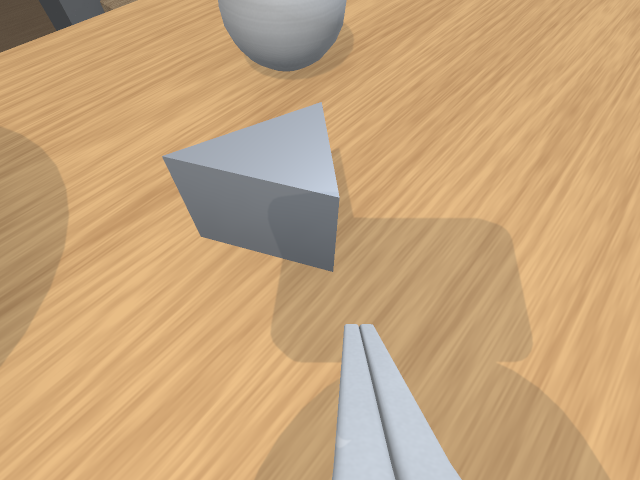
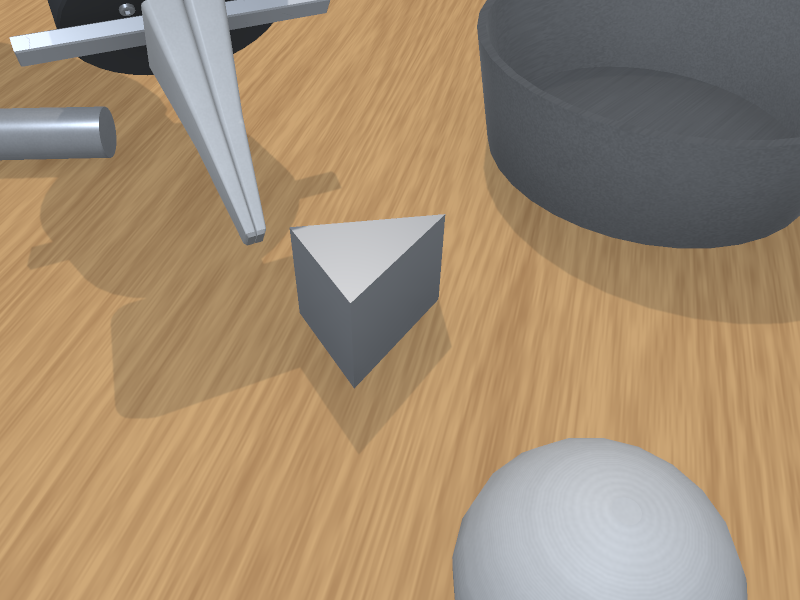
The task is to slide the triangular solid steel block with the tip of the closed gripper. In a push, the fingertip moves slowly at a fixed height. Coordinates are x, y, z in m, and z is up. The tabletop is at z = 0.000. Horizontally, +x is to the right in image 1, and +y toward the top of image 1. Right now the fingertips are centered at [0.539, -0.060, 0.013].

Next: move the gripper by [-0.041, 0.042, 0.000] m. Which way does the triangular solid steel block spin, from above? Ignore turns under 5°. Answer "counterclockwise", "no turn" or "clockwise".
clockwise

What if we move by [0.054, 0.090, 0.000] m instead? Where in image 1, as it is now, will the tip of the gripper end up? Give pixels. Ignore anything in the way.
[483, 113]
